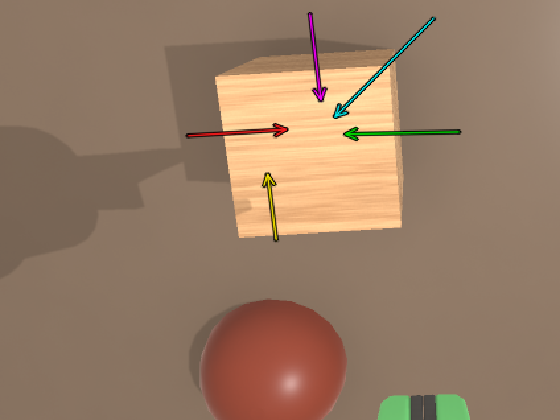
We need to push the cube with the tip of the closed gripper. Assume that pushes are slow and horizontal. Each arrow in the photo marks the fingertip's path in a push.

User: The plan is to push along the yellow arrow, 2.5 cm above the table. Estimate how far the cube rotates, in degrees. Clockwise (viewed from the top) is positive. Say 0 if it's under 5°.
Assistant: 12
